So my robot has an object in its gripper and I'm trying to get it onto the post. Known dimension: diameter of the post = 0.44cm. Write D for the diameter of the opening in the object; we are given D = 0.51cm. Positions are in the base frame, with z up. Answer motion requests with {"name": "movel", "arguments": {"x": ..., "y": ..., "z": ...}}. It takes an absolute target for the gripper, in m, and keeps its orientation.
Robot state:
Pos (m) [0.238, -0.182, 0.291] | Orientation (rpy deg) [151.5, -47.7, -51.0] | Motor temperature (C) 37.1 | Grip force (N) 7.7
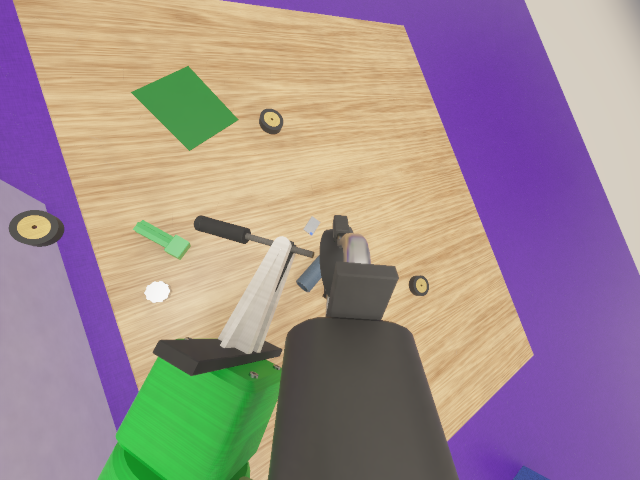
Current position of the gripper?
[0.238, -0.182, 0.291]
